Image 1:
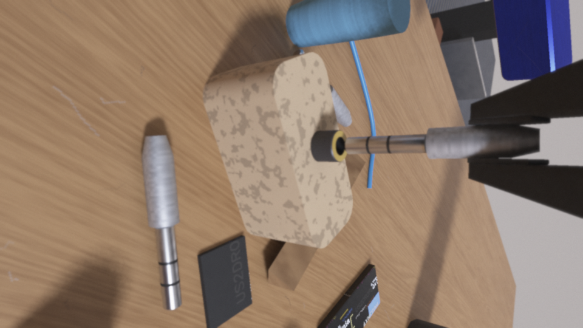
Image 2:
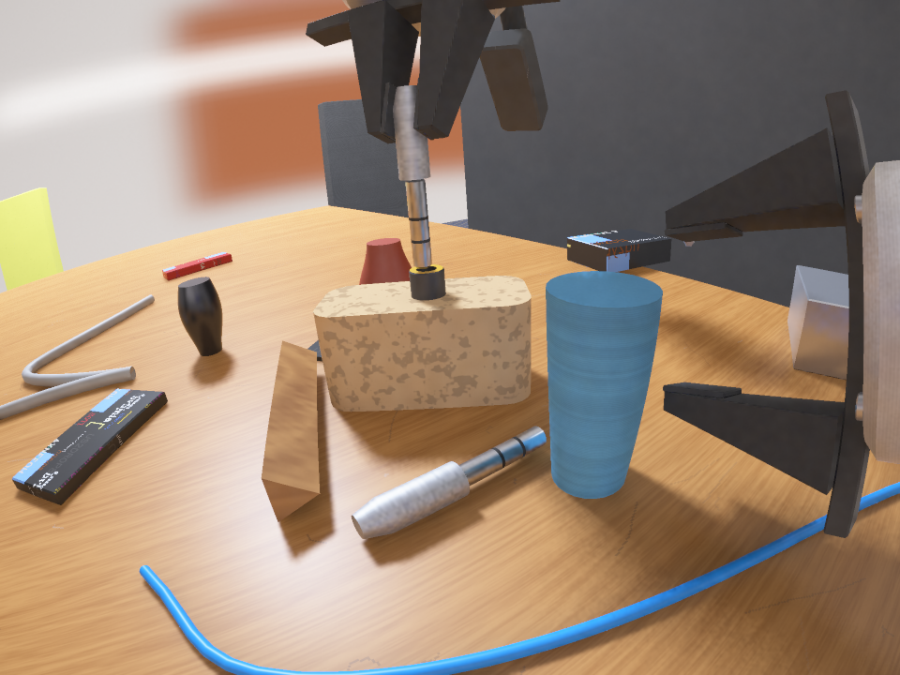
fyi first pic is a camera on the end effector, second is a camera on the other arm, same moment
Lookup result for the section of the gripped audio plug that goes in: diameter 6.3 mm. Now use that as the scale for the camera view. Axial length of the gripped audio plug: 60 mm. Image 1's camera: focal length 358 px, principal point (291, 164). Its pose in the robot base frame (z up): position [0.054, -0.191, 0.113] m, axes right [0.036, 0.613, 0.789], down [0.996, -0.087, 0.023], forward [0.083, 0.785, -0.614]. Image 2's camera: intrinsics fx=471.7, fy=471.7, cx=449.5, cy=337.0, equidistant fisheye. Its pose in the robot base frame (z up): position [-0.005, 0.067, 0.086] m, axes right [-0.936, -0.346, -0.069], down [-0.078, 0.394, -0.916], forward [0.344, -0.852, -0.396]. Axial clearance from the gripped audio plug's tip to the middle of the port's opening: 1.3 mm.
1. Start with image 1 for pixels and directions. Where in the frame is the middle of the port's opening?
(340, 146)

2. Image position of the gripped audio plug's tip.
(346, 145)

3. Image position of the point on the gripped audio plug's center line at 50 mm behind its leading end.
(500, 141)

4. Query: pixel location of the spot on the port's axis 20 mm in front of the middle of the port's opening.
(391, 145)

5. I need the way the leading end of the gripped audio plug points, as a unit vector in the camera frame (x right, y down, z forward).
[-0.82, 0.00, 0.58]

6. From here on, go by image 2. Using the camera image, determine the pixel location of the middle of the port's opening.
(426, 268)

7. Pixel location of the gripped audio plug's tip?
(423, 267)

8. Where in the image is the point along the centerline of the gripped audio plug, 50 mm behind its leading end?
(409, 116)

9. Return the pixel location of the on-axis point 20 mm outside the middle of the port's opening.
(421, 210)

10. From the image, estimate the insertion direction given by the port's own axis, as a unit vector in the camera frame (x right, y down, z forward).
[0.07, 0.92, 0.40]

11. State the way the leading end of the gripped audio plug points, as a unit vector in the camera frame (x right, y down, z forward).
[0.07, 0.90, 0.44]

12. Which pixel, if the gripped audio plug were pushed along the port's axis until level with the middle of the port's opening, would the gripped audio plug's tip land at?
(423, 270)

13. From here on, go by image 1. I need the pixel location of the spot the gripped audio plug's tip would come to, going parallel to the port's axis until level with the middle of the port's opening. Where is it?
(343, 145)

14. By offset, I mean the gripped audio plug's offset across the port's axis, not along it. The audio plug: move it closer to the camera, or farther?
Closer

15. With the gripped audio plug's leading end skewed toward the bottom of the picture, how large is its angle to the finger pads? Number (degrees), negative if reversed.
+2

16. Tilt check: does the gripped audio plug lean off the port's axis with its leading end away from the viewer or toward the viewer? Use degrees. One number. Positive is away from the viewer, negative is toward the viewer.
-3

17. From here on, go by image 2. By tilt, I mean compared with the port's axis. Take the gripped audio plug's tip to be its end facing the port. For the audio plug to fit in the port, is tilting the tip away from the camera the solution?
No

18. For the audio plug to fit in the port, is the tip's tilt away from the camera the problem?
Yes

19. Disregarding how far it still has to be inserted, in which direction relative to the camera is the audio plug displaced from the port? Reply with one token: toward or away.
toward
